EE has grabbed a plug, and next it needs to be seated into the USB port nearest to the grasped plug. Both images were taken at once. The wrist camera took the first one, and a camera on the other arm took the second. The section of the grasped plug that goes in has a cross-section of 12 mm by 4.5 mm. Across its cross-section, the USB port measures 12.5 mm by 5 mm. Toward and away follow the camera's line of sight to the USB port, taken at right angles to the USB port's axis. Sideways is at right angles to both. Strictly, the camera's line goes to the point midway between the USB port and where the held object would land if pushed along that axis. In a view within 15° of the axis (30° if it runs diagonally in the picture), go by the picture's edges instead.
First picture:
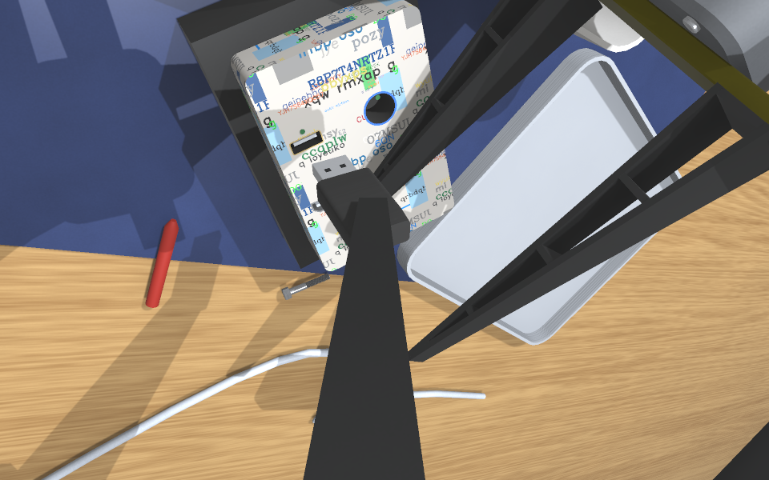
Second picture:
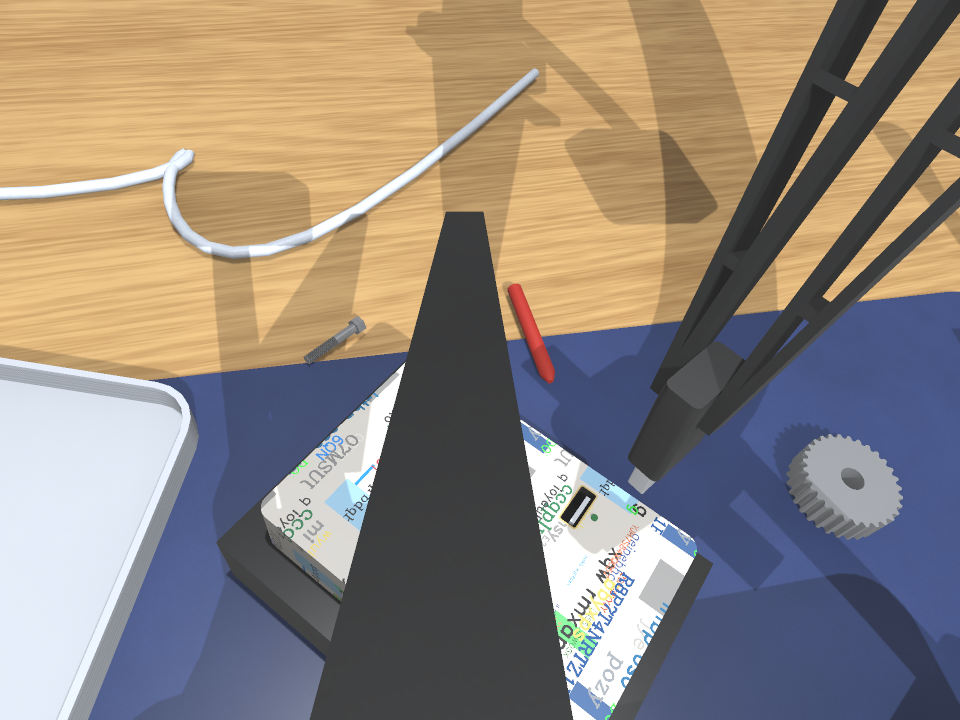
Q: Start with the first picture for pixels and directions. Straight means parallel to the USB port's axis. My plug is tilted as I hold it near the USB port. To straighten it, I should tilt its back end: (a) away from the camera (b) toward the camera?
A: b
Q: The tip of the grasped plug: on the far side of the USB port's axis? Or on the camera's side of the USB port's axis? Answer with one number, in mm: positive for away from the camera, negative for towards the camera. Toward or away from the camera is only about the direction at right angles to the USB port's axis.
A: -9.9
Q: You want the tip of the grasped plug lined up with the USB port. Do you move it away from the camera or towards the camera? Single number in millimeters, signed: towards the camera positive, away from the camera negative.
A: -9.9
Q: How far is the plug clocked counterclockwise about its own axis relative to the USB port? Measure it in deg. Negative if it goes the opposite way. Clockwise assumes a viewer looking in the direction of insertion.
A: -12
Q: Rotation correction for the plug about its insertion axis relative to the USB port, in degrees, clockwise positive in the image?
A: -12
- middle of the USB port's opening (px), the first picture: (306, 142)
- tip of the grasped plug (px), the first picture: (329, 164)
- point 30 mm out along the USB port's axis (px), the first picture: (335, 181)
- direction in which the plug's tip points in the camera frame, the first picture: [-0.44, -0.61, 0.65]
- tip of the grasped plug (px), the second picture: (650, 473)
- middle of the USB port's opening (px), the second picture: (578, 506)
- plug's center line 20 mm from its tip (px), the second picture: (675, 429)
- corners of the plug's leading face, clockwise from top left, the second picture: (627, 481), (658, 453), (672, 465), (641, 495)
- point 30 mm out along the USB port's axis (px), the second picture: (608, 458)
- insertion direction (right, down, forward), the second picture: [-0.13, 0.57, 0.81]
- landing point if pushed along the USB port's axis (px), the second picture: (609, 526)
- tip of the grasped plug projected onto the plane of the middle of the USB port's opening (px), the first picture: (296, 121)
